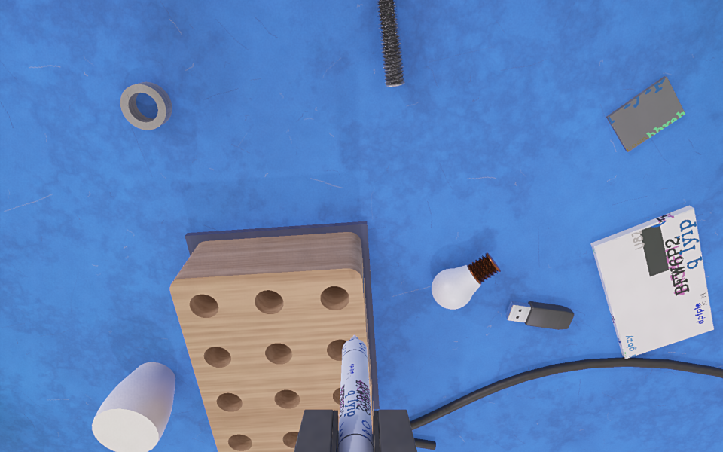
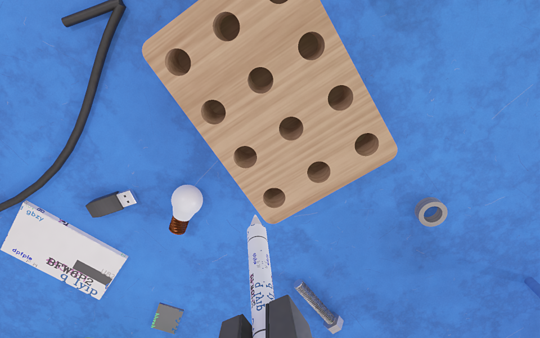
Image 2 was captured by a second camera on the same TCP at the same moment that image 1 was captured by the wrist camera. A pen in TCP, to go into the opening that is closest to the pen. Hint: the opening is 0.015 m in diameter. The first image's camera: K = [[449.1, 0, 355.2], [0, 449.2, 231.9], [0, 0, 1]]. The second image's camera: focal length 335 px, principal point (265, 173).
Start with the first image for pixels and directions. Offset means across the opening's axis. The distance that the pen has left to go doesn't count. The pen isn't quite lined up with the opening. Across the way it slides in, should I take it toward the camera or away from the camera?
toward
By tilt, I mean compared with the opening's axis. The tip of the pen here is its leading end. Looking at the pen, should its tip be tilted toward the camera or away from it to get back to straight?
toward
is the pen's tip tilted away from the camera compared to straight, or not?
yes
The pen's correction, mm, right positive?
-10 mm
